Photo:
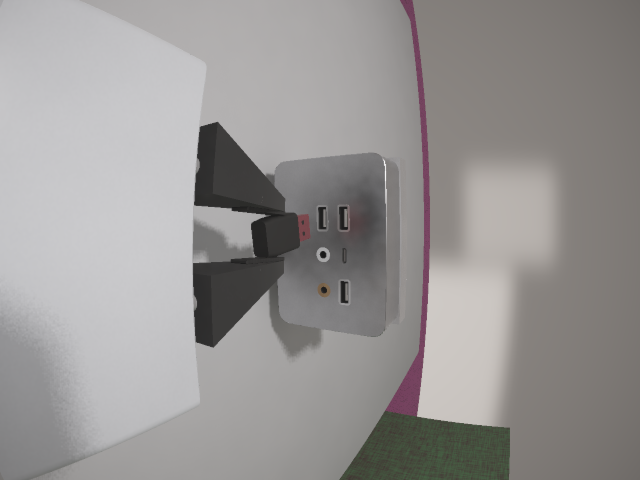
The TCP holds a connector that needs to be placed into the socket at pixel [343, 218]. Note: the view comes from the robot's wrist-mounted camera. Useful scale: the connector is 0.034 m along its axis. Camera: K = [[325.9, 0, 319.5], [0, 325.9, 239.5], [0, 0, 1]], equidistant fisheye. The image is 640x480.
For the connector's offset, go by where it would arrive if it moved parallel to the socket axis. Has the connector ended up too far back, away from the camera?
Yes
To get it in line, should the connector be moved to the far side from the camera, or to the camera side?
To the camera side, 10.5 mm.
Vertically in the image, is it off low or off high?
Low
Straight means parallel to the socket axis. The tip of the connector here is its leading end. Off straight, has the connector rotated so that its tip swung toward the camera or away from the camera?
Toward the camera
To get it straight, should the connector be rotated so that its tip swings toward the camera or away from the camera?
Away from the camera
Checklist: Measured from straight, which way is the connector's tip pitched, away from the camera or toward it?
The tip is pitched 4° toward the camera.
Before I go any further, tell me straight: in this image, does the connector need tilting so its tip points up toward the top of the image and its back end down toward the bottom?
No
